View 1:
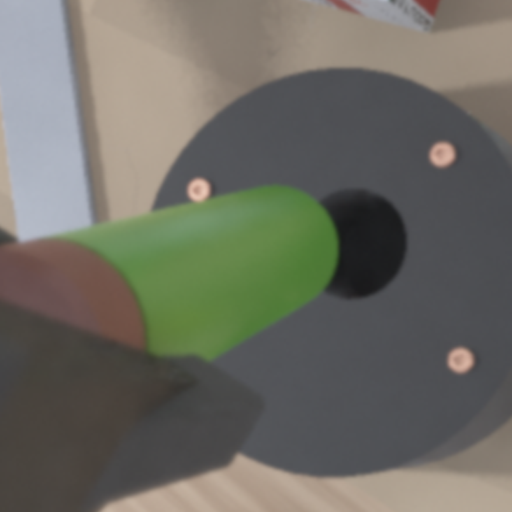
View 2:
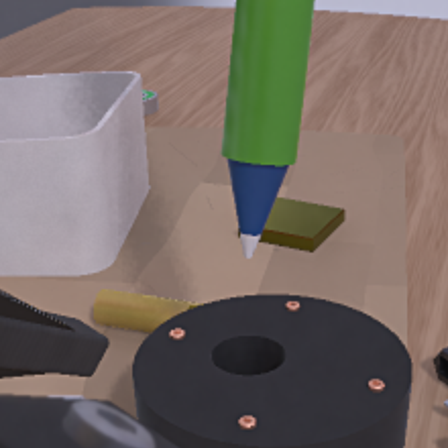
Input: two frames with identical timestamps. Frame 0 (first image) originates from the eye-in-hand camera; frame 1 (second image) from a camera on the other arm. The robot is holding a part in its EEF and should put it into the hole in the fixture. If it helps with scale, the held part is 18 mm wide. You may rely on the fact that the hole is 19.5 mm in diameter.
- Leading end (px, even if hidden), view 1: (310, 234)
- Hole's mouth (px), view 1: (352, 243)
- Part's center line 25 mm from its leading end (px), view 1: (274, 248)
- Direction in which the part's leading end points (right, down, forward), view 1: [0.34, -0.14, 0.93]
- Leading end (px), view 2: (247, 257)
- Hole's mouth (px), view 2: (248, 354)
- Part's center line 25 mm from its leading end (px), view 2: (258, 157)
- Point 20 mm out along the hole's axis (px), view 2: (247, 286)
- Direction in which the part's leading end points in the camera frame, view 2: [-0.09, 0.88, 0.46]
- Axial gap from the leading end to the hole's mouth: 27.3 mm
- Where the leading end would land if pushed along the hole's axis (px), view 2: (249, 351)
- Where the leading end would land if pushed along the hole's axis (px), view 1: (360, 248)

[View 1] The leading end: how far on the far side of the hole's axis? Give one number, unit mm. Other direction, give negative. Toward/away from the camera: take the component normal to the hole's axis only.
-1.7

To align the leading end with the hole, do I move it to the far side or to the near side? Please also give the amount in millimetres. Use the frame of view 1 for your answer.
1.7 mm to the far side

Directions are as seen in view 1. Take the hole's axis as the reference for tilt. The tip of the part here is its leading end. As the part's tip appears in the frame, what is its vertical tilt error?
Tip tilted up

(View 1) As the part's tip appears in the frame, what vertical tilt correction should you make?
Tip tilted down

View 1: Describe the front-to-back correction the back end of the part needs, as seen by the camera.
Leaning away from the camera

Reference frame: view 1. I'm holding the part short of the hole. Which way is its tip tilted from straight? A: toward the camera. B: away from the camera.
B
